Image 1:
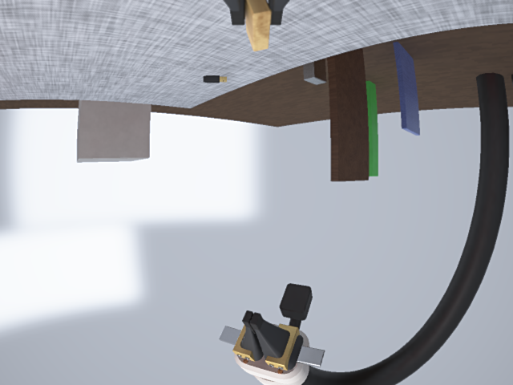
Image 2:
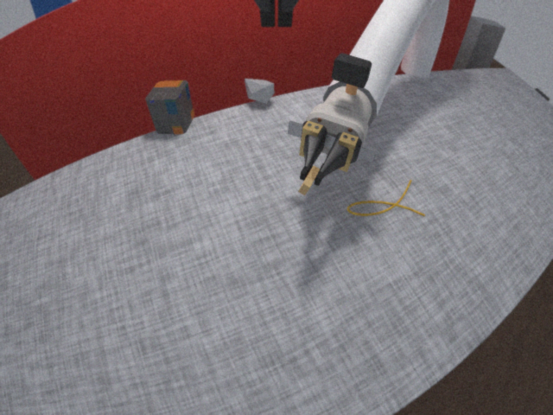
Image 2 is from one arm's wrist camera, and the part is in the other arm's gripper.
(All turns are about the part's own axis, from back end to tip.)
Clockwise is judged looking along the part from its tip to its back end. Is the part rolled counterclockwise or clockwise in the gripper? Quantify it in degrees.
clockwise, 16°
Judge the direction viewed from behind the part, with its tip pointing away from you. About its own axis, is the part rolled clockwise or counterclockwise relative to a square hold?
counterclockwise
